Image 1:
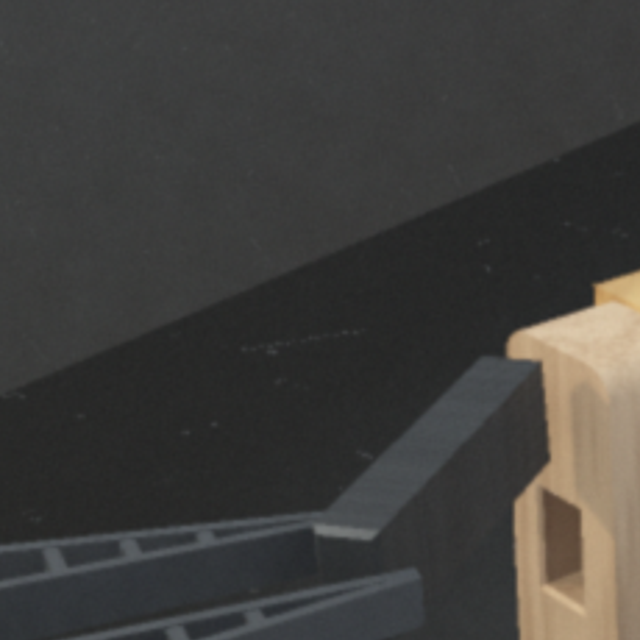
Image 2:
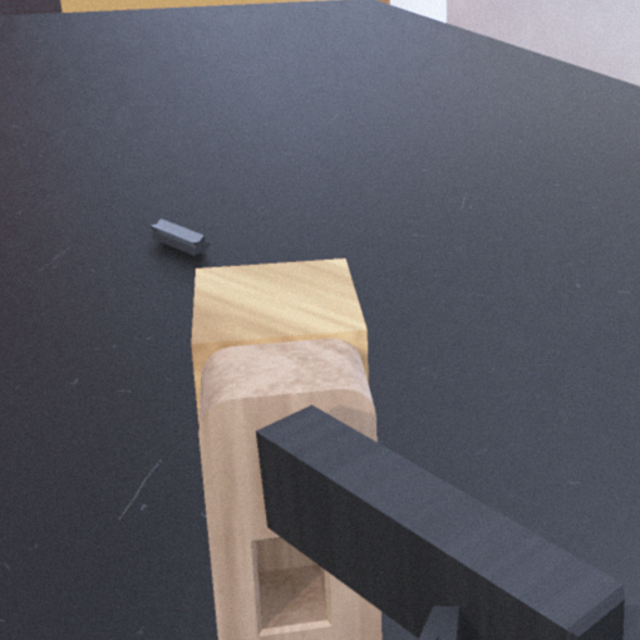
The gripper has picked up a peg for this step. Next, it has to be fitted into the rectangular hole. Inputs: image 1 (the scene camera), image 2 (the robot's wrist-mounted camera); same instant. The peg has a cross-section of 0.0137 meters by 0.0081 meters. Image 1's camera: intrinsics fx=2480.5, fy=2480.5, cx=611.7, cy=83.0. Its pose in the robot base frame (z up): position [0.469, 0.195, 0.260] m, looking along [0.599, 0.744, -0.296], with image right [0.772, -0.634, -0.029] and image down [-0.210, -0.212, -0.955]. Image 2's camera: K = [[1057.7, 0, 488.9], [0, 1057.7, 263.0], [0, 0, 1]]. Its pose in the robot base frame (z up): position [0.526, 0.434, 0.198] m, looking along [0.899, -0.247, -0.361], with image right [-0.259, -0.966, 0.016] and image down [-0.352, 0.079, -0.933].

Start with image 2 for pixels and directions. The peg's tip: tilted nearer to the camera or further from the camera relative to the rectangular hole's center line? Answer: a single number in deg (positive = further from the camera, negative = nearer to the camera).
-1
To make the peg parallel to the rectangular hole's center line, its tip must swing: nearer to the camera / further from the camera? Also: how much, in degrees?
further, 1°
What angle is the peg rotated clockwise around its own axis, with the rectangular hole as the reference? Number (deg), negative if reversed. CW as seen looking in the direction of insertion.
-3
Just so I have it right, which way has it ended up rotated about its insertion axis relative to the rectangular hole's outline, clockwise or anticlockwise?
Anticlockwise
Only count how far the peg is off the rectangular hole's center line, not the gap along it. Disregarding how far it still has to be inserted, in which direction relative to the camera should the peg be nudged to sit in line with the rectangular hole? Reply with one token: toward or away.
away
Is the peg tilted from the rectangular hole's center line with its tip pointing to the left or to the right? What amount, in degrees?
left, 32°
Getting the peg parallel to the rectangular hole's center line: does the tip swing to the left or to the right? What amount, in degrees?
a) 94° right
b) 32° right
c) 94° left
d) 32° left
b
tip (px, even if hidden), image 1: (519, 405)
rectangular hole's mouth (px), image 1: (560, 549)
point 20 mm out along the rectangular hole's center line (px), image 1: (432, 598)
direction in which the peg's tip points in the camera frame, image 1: [0.34, -0.29, 0.89]
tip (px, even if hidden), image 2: (285, 463)
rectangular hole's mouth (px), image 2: (292, 584)
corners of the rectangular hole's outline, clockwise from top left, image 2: (255, 544), (323, 535), (327, 623), (262, 632)
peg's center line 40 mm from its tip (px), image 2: (527, 621)
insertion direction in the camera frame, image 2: [-0.23, -0.35, 0.91]
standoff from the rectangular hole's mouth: 5.5 mm
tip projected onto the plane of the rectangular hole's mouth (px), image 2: (283, 440)
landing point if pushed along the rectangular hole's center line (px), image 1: (554, 393)
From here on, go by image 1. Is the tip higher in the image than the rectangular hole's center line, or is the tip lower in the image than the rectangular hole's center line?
higher
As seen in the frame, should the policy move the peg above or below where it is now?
Below
